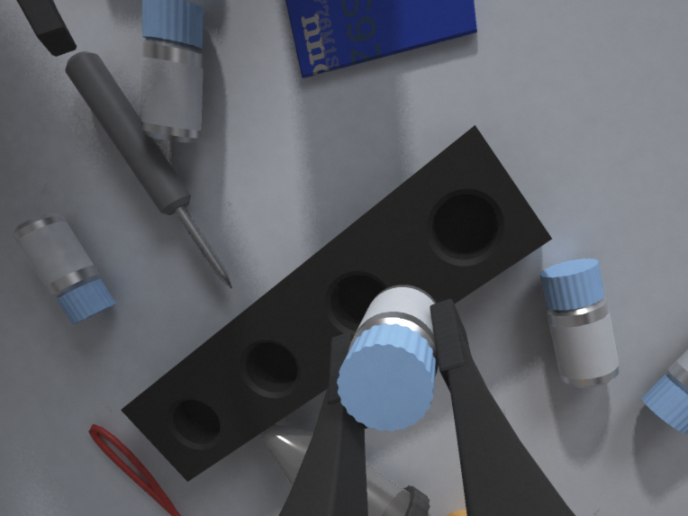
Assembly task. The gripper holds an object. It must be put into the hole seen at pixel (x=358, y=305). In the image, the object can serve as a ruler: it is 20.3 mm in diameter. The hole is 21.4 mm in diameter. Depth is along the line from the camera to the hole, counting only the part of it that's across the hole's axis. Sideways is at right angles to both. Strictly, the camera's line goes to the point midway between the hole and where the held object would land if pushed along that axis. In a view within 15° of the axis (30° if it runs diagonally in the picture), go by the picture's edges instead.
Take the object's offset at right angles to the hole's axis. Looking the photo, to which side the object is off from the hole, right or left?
Right
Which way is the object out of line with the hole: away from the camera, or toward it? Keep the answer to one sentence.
It is out of line toward the camera.
